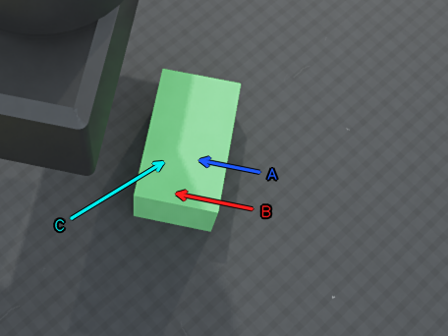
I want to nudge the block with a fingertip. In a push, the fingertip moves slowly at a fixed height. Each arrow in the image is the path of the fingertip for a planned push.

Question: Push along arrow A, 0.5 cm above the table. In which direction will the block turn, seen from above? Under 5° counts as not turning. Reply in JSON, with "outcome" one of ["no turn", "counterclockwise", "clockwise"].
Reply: {"outcome": "no turn"}
